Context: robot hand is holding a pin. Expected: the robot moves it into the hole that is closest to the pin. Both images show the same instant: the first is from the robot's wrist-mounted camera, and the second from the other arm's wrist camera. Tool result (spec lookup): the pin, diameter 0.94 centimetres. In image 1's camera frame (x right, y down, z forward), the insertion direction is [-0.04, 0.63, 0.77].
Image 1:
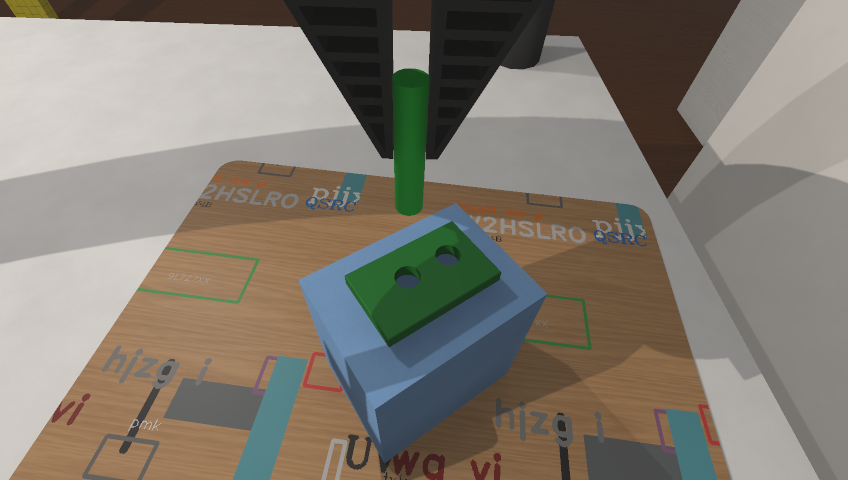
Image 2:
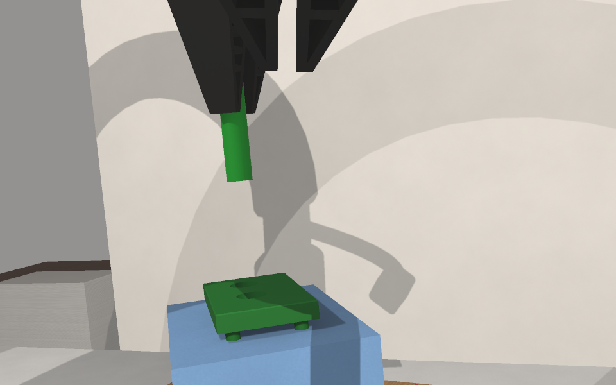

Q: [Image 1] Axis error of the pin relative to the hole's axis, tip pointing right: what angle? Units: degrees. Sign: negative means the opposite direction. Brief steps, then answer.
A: Tip at (408, 205)
30 mm back along its center line: (410, 130)
If it were straight, that would be at (409, 130)
The difference has a component of 0.3 px right
At about 3.59 px/mm, that's 0.3 / 3.59 = 0.1 mm
Its rear end leans asin(0.1 / 30) = 0° that way
=> 0
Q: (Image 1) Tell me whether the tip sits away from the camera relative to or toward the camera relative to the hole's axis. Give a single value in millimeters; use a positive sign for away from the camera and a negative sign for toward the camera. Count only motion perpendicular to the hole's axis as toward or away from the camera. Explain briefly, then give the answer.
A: Image 1: tip at (408, 205), hole at (407, 277)
Image 2: tip at (239, 180), hole at (251, 295)
Let g be the gap along the axis, d the offset away from image 1's camera, and s the offset to the right in image 1
s ≈ 0.1 mm
In image 1 it looks 23.9 mm out along the axis: 0.56 g + 0.83 d = 23.9
In image 2 it looks 41.1 mm out along the axis: 0.98 g + 0.1 d + 0.19 s = 41.1
Solving: g = 41.9 mm, d = 0.6 mm
=> 0.6
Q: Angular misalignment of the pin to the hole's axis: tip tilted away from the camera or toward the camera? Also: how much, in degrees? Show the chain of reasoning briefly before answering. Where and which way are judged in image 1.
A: Tip at (408, 205)
30 mm back along its center line: (410, 130)
If it were straight, that would be at (409, 130)
The difference has a component of 0.1 px away from the camera
At about 2.17 px/mm, that's 0.1 / 2.17 = 0.0 mm
Its rear end leans asin(0.0 / 30) = 0° that way
=> 0 degrees
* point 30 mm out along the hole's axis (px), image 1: (408, 229)
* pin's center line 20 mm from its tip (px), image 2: (234, 125)
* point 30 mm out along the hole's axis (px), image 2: (243, 213)
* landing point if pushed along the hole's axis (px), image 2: (251, 295)
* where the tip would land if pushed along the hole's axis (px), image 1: (408, 276)
